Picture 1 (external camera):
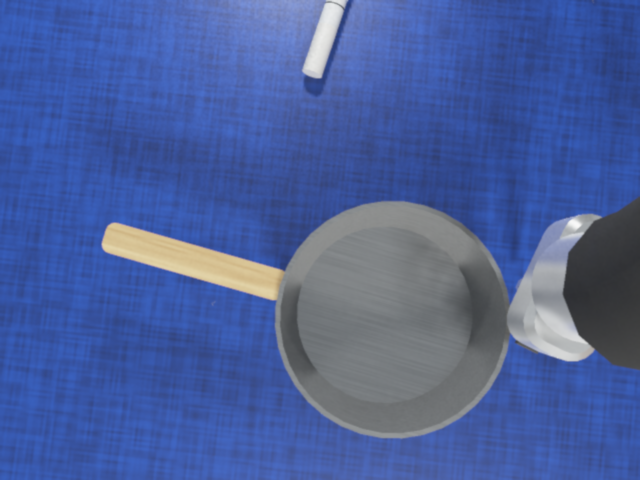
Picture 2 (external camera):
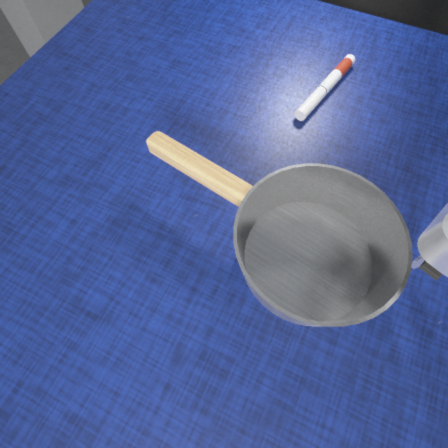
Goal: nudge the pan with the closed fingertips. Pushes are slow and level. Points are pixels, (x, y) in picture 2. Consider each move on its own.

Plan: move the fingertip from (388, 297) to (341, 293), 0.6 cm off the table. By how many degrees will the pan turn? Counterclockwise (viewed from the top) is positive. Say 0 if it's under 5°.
-16

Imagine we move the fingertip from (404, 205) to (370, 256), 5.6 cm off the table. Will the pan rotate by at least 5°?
Yes.

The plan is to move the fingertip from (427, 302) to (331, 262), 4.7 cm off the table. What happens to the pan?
It slides, and turns clockwise by about 10° (seen from above).

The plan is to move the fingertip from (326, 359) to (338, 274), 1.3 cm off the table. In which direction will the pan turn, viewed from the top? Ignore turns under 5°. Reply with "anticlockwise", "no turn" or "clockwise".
anticlockwise

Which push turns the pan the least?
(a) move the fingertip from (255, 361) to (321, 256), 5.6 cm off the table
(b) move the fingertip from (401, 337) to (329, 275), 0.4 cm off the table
(b)

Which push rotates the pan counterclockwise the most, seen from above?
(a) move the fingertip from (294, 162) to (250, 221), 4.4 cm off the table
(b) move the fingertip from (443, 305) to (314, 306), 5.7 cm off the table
(a)

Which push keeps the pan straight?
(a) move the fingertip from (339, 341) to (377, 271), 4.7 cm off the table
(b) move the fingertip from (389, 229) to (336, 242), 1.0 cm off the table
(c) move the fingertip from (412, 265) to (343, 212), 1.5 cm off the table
(b)
